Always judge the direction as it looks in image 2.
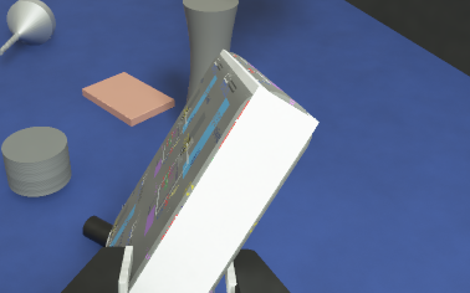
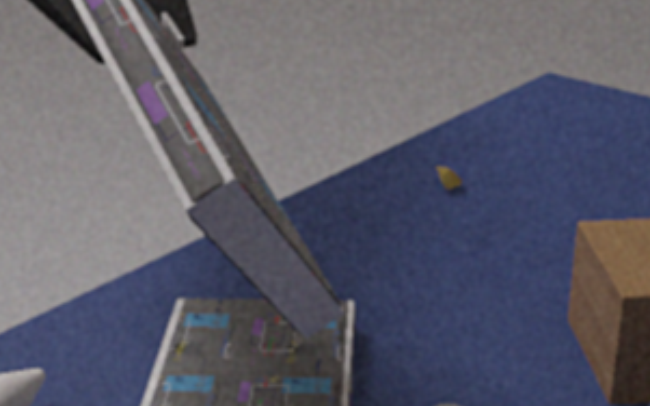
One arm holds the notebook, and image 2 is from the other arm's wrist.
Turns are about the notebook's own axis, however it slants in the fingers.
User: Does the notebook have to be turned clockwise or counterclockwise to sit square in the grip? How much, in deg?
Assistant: 30 degrees clockwise
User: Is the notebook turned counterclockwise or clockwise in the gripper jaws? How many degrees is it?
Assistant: 30 degrees counterclockwise
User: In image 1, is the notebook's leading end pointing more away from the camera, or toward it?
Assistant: Away
